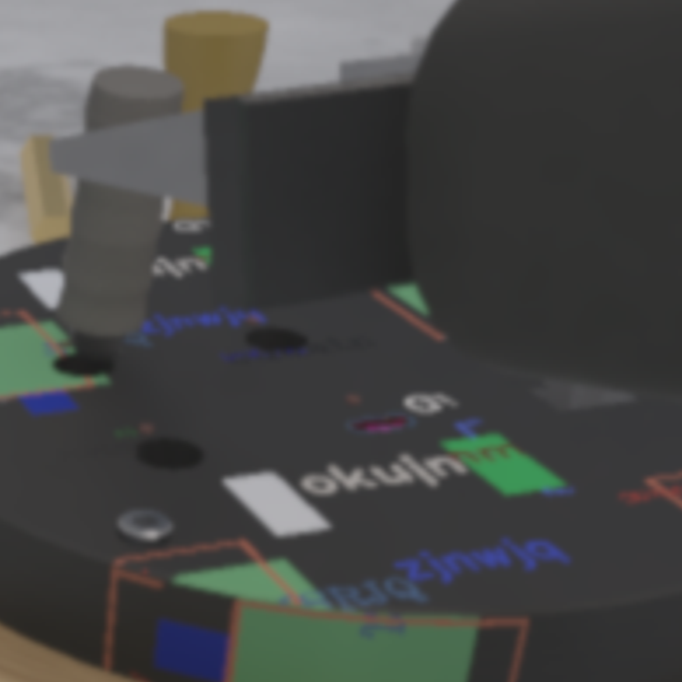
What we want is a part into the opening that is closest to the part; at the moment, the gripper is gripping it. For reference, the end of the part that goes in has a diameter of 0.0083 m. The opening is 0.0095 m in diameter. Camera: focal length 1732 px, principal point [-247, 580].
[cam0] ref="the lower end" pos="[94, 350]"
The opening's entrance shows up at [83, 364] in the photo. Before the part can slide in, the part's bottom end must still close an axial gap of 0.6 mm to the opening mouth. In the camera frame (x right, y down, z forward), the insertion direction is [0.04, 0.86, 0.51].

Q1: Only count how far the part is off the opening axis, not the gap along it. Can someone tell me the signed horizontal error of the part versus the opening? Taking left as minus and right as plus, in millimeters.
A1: +2 mm
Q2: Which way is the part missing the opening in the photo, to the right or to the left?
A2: It's missing it to the right.
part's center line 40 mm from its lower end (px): [135, 94]
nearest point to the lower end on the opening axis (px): [83, 361]
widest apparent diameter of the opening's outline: 64 px
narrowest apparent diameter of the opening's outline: 26 px
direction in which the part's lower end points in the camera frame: [-0.02, 0.80, 0.60]
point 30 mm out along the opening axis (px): [95, 168]
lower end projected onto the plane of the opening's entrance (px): [94, 353]
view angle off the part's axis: 61°
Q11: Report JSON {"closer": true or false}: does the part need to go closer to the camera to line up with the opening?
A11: {"closer": true}
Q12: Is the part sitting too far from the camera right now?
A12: Yes
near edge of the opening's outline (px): [82, 377]
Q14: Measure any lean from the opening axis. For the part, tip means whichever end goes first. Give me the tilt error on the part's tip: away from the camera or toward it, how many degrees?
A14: Away from the camera, 5°
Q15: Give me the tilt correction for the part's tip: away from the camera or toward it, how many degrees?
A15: Toward the camera, 5°
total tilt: 7°
